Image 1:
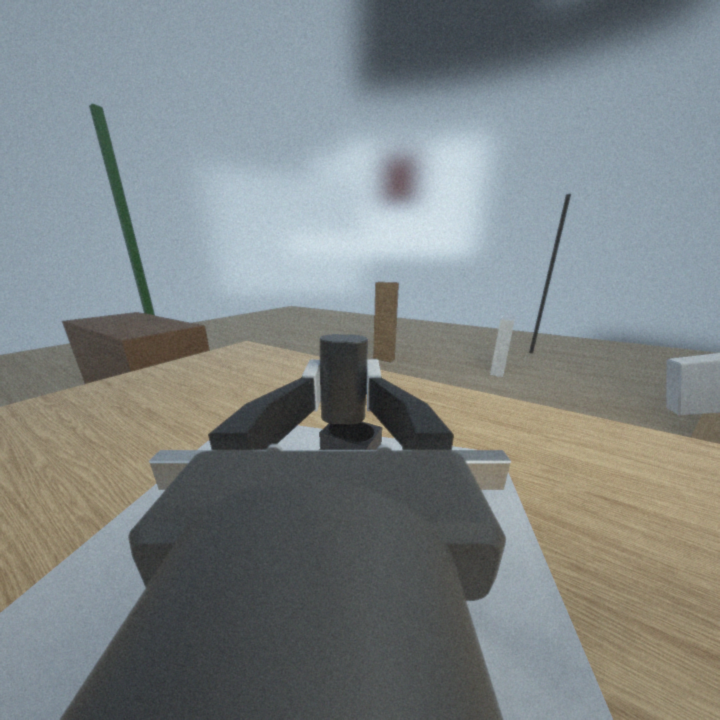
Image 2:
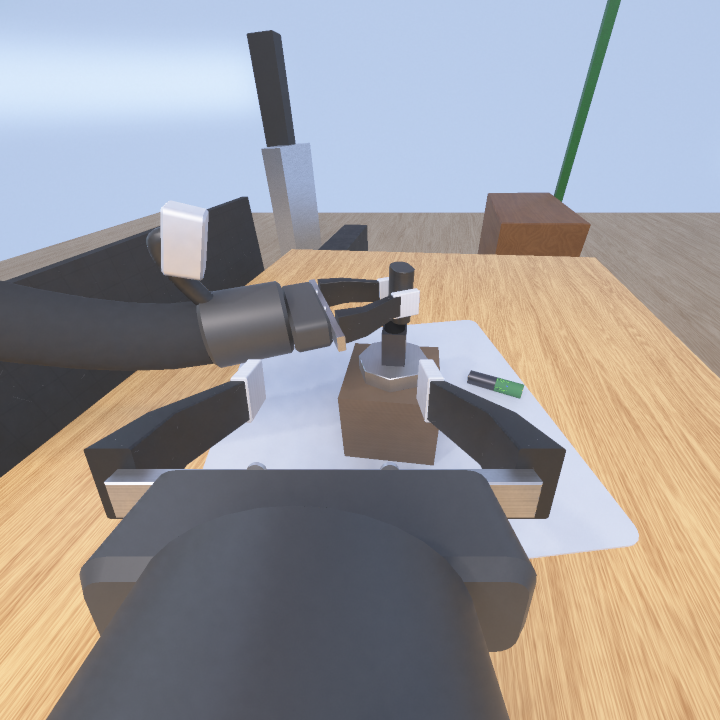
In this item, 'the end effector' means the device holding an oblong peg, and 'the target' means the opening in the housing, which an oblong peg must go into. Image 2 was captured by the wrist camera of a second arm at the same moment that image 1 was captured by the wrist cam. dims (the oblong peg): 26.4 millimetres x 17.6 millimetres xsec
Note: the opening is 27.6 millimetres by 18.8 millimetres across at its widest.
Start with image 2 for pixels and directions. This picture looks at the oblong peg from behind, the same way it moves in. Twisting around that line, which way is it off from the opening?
Counterclockwise.

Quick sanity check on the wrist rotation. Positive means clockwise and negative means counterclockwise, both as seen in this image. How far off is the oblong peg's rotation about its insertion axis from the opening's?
-26°

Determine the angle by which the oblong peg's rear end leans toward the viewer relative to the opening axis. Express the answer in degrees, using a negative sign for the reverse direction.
1

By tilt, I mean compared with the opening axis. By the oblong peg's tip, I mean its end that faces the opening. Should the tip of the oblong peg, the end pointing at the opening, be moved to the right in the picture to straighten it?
Yes

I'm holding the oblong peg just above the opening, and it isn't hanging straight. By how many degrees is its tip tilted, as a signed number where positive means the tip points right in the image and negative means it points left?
-2°

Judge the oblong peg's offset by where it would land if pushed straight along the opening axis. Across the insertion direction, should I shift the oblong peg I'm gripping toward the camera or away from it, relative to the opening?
I should shift it toward the camera.

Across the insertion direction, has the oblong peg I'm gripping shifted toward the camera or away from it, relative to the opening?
It has shifted away from the camera.
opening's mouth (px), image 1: [351, 429]
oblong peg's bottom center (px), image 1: [343, 417]
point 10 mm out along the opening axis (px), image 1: [351, 414]
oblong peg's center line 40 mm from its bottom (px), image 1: [343, 352]
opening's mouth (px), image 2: [394, 326]
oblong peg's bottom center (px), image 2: [398, 317]
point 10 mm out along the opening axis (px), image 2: [395, 316]
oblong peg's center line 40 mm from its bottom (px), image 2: [401, 276]
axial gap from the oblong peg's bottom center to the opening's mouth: 4.7 mm
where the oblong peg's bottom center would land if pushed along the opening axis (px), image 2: [398, 322]
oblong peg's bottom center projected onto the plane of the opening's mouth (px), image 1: [343, 423]
